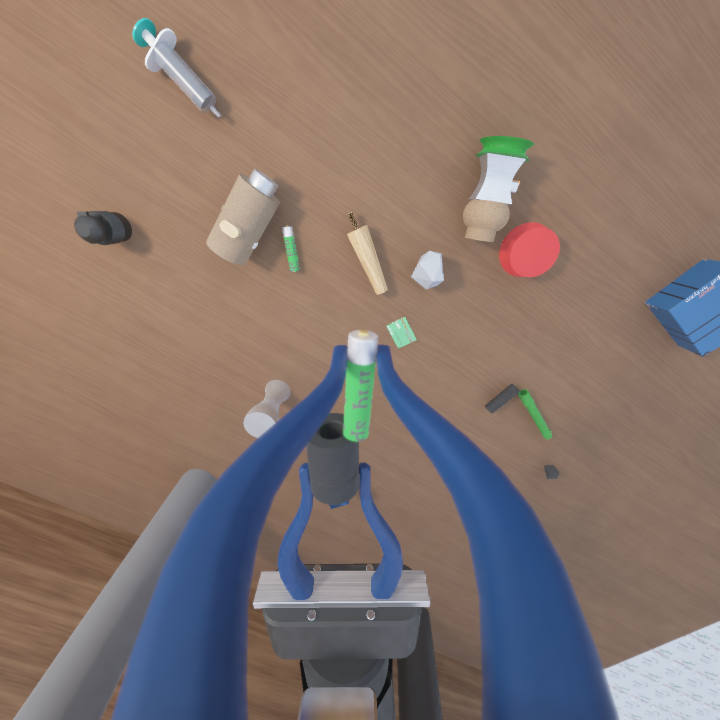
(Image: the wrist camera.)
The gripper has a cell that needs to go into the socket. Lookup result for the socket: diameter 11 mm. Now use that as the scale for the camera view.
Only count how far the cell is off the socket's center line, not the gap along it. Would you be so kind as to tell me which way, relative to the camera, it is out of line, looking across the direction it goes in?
Toward the camera
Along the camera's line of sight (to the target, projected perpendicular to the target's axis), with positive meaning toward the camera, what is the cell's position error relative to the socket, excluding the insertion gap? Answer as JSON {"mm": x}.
{"mm": 4.0}
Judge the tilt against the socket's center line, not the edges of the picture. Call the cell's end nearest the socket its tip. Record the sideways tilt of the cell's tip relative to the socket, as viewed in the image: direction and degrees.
Left, 4°
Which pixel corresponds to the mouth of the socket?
[331, 429]
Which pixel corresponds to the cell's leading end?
[356, 433]
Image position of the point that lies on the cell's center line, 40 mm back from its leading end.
[362, 345]
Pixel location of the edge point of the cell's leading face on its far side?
[355, 425]
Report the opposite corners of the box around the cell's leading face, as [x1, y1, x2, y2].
[343, 425, 368, 441]
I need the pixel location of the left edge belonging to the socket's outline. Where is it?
[318, 430]
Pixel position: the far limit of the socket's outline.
[331, 421]
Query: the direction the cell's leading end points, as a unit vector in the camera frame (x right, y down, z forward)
[-0.07, 0.89, 0.44]
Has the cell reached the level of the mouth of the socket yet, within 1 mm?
Yes
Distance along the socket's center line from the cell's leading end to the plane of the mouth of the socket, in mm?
0.5 mm
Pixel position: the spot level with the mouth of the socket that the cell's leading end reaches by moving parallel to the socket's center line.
[356, 434]
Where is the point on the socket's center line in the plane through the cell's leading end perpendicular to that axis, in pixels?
[331, 428]
